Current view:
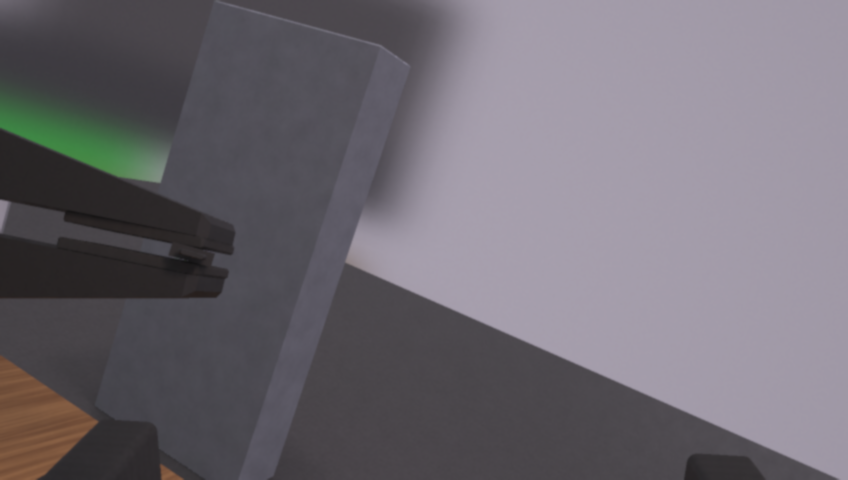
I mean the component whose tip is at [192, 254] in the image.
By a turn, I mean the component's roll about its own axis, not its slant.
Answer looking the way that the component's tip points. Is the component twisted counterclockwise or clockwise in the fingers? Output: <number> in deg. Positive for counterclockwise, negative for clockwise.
4
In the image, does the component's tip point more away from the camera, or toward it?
toward
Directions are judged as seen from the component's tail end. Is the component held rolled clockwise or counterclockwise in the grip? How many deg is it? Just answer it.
4 deg counterclockwise
